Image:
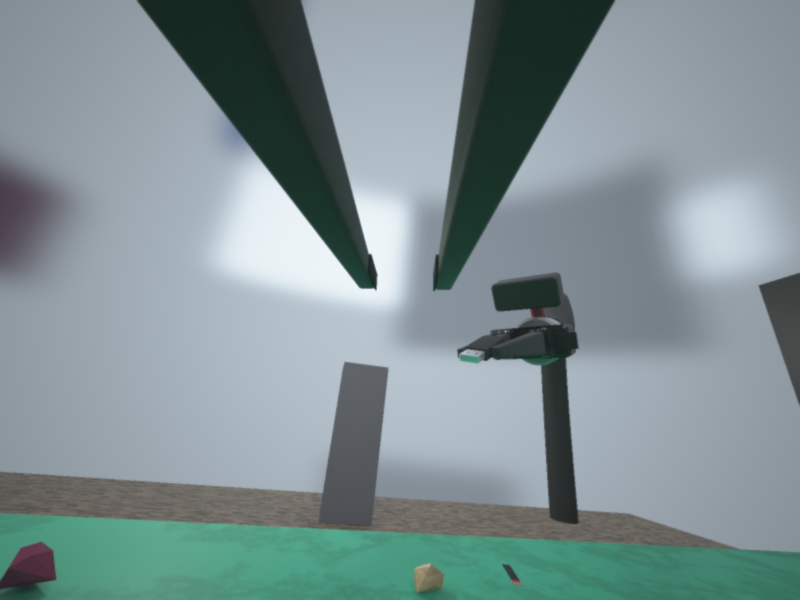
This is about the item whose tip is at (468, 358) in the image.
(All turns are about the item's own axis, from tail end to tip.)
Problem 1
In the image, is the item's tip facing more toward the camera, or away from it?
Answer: Toward
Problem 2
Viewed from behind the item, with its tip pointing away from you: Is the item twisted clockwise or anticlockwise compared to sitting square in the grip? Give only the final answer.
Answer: Anticlockwise
